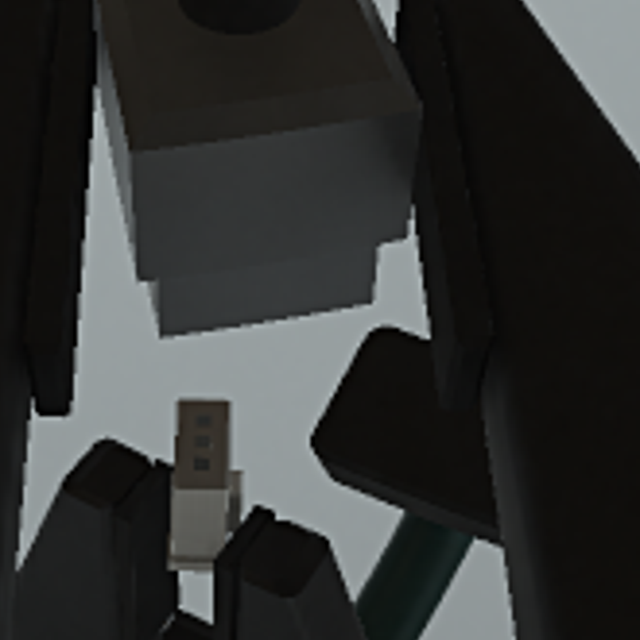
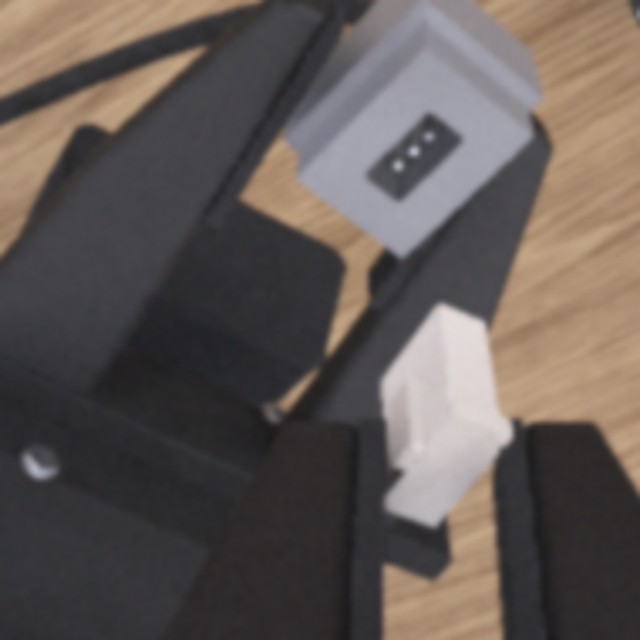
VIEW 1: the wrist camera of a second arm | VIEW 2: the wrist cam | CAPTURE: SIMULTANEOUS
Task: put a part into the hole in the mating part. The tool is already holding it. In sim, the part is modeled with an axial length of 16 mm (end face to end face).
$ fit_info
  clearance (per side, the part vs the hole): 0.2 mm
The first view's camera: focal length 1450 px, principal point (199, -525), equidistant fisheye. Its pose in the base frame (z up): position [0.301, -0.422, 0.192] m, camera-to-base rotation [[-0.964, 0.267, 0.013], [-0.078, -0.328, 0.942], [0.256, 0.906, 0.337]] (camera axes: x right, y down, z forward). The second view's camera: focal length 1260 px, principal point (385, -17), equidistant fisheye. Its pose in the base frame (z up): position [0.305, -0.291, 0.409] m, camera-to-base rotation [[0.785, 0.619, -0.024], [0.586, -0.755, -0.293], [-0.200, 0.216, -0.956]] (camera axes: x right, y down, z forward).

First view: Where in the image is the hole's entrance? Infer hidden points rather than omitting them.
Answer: (237, 220)
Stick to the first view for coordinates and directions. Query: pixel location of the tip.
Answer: (202, 442)
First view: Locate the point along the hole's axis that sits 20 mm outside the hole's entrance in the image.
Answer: (236, 362)
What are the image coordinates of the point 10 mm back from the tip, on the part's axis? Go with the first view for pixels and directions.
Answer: (200, 493)
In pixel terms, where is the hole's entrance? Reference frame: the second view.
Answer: (414, 158)
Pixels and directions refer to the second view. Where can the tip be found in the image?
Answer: (432, 351)
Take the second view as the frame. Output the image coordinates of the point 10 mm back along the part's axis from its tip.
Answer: (439, 424)
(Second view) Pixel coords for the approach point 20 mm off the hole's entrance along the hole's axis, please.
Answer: (418, 259)
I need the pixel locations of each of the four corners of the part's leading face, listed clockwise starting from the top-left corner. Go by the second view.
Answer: (438, 301), (486, 321), (426, 399), (380, 380)
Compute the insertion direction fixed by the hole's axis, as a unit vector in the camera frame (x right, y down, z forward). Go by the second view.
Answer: [0.00, -0.36, 0.93]
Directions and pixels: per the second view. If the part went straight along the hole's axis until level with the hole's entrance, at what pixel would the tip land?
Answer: (424, 188)
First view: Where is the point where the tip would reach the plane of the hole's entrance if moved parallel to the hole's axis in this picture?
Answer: (199, 245)
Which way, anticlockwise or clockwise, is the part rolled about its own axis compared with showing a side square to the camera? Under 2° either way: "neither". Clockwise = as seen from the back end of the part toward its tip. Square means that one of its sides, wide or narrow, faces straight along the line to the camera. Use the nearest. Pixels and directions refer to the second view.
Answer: clockwise
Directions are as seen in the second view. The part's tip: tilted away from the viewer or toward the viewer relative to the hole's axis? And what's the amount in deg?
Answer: 1° toward
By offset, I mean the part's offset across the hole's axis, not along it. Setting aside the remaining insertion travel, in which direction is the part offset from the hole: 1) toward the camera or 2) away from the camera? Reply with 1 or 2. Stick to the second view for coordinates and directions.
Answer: 2
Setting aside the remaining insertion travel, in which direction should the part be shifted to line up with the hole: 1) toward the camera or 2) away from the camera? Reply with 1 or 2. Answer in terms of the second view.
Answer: 1
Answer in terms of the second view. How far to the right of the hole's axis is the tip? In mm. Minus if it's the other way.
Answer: 1.0
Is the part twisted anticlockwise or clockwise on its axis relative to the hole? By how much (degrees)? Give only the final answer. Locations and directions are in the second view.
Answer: 12° anticlockwise
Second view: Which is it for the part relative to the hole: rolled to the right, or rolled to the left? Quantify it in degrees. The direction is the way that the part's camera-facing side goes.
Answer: 12° left
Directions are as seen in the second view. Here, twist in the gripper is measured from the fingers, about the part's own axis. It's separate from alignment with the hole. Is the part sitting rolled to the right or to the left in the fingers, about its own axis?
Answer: right
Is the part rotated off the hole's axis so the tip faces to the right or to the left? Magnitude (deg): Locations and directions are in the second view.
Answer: 2° left
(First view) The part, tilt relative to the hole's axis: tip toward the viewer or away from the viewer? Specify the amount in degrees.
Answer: 0°
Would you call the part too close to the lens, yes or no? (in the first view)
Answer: Yes
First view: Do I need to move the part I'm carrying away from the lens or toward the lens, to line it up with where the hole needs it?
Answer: I need to move it away from the lens.
